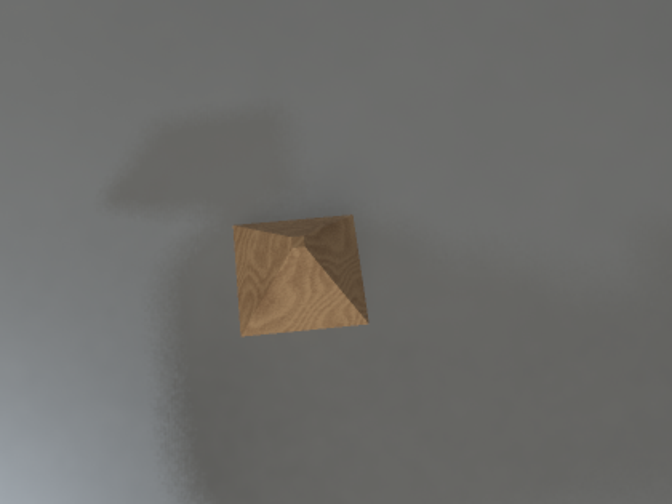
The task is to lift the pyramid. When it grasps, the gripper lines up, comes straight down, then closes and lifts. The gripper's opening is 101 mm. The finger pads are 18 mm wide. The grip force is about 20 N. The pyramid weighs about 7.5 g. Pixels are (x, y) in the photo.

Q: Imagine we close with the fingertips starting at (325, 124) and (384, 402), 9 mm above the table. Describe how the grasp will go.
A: It slips out of the fingers as they lift.
